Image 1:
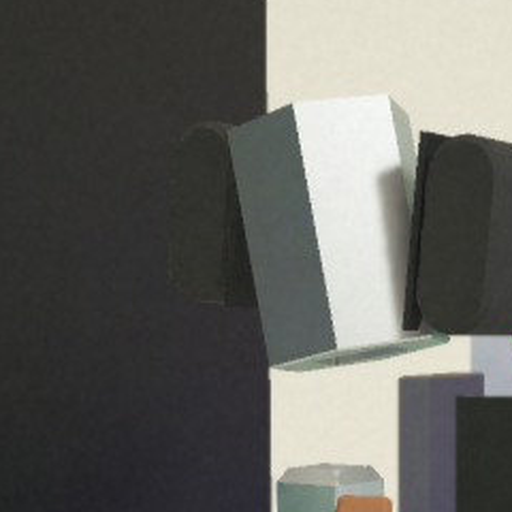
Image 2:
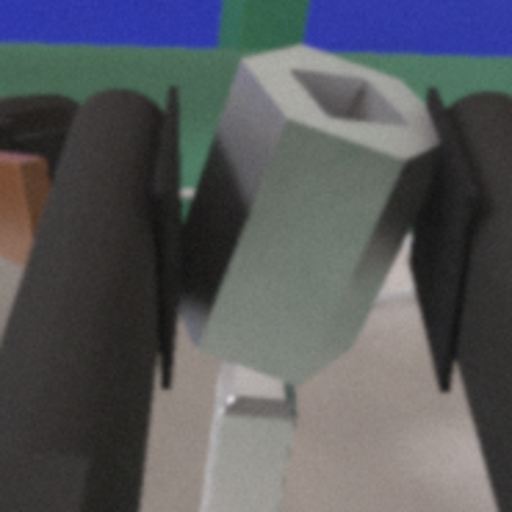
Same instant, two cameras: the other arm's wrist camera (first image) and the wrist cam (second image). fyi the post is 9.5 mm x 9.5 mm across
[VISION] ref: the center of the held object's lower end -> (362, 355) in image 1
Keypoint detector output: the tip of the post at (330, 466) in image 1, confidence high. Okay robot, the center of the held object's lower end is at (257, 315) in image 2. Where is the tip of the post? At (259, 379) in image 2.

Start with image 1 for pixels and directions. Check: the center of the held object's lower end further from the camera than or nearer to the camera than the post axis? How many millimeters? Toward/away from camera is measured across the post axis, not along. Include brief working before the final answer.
Image 1: leading end at (362, 355), post at (330, 466)
Image 2: leading end at (257, 315), post at (259, 379)
Let g be the gap along the axis, d the offset away from image 1's camera, and s the offset to the right in image 1
s ≈ 3.9 mm
In image 1 it looks 13.3 mm out along the axis: 1.0 g + 0.09 d = 13.3
In image 2 it looks -1.4 mm across the axis (right is positive): 0.69 d - 0.72 s = -1.4
Solving: g = 13.1 mm, d = 2.0 mm
=> 2.0 mm further
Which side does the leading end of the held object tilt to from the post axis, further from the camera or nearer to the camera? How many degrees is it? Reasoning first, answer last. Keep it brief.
If it were straight, the held object would be seen about 89° from end-on
It's seen about 95° from end-on
Its back end leans 95 - 89 = 6° further from the camera, so its leading end points nearer to the camera
=> 6° nearer
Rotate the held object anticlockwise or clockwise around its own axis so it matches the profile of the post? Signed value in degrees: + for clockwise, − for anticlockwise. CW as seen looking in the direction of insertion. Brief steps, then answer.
Across its leading end, its midline runs from (284, 371) to (441, 340)
Matched to the post, that would run from (299, 371) to (429, 339)
So it's rolled about 23° anticlockwise
=> 23
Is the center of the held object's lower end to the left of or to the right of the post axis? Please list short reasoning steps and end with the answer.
Leading end at (362, 355), post at (330, 466)
Gap along the axis ≈ 13.2 mm
Pushed straight on, it lands at (363, 464)
Its miss has a component of 32.8 px to the right
Scale that way ≈ 8.35 px/mm
Offset = 32.8 / 8.35 = 3.9 mm
=> Right
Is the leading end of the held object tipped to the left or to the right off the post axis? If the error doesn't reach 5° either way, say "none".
Right
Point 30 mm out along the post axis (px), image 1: (328, 213)
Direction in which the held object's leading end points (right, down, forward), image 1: [0.18, 0.98, -0.01]
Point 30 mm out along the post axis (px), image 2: (293, 171)
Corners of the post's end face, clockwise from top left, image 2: (228, 355), (289, 361), (292, 405), (227, 399)
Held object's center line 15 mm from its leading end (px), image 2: (302, 207)
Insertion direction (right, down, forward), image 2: [-0.10, 0.87, 0.48]
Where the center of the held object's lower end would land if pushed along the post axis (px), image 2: (244, 401)
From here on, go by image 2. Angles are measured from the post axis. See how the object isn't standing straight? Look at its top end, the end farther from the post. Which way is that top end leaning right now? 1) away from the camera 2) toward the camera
1
